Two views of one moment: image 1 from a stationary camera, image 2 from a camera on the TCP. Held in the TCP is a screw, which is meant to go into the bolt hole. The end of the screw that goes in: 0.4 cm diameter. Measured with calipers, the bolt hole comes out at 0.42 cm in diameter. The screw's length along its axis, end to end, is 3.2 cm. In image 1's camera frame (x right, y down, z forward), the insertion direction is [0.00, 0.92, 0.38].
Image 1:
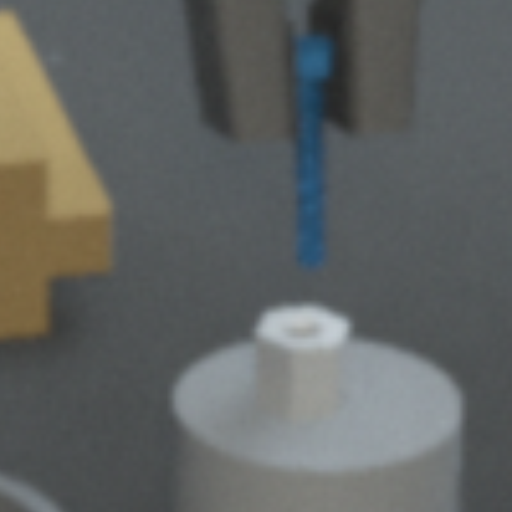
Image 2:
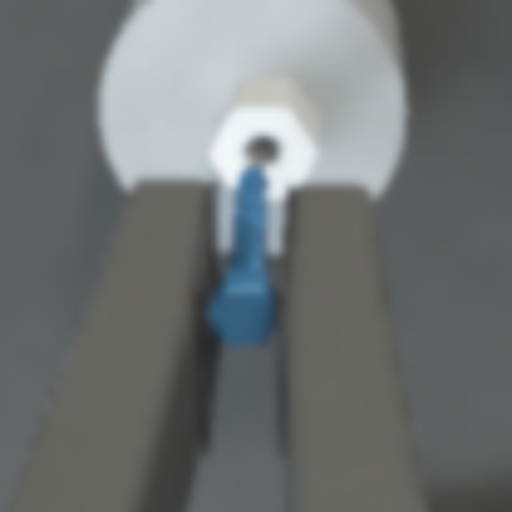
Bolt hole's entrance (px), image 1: [302, 328]
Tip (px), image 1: [311, 262]
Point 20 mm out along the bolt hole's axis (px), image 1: [306, 191]
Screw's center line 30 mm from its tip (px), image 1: [307, 54]
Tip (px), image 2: [252, 179]
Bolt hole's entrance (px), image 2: [263, 153]
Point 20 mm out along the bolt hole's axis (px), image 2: [253, 228]
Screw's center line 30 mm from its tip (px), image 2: [245, 311]
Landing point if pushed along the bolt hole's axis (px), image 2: [258, 144]
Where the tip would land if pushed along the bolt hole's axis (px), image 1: [309, 331]
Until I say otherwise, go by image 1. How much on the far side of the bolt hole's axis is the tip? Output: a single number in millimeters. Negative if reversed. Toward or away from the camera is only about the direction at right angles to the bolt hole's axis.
-1.0
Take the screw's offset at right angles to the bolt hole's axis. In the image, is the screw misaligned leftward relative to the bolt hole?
No
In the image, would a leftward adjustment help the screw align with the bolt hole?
Yes
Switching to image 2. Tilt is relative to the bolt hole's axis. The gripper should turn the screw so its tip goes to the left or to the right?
So the tip goes to the right.
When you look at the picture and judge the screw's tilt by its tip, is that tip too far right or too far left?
The tip is too far left.
